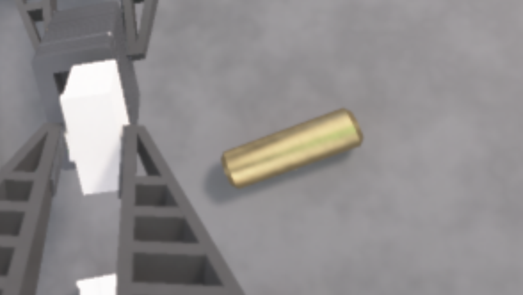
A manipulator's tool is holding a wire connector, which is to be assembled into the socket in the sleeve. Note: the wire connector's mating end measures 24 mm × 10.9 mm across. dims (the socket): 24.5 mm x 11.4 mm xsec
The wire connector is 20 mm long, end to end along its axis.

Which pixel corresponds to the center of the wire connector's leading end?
(103, 105)

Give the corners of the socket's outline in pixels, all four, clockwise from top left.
(52, 73), (94, 66), (114, 147), (74, 153)

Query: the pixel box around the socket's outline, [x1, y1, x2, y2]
[52, 66, 114, 153]

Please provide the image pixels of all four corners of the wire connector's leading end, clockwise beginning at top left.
(73, 66), (115, 59), (132, 142), (92, 147)

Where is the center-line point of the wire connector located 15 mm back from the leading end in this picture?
(98, 134)

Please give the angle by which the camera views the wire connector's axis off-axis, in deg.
28.0 degrees

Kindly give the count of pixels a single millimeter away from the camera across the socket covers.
3.3

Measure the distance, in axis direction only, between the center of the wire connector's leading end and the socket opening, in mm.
4.9 mm

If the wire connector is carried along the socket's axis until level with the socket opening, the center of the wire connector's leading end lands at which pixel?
(105, 96)

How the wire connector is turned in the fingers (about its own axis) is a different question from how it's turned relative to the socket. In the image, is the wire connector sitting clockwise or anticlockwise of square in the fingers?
anticlockwise

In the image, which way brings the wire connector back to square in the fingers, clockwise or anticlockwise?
clockwise

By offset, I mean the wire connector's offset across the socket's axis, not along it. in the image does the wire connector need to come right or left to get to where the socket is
left

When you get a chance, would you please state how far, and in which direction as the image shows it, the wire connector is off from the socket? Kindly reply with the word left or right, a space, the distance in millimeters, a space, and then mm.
right 4.6 mm

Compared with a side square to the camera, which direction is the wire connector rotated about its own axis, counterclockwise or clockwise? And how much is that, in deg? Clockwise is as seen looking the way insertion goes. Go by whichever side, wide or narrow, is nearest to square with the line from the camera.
Counterclockwise, 20.8 degrees

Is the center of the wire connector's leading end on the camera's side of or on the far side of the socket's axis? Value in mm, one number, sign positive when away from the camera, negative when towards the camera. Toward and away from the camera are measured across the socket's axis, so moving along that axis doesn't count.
-5.6

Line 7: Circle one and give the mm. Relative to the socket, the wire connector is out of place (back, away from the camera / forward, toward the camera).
Forward, toward the camera, 5.6 mm
